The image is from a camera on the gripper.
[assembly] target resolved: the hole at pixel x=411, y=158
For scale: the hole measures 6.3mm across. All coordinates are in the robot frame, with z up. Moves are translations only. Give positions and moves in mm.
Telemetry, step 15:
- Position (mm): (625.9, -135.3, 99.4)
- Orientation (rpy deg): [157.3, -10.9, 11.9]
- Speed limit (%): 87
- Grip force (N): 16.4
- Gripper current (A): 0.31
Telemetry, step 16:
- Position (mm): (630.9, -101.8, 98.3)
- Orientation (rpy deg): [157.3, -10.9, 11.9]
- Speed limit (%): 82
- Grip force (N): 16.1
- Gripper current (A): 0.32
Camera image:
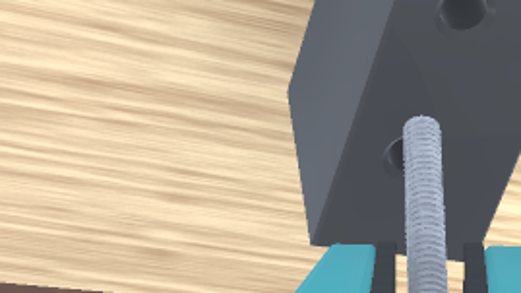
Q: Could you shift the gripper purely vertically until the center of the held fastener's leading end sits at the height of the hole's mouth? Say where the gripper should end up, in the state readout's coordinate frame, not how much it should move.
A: (630.9, -101.8, 93.1)
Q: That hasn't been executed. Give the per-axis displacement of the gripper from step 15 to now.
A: (5.0, 33.5, -1.1)
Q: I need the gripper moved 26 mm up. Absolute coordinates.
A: (630.9, -101.8, 124.3)
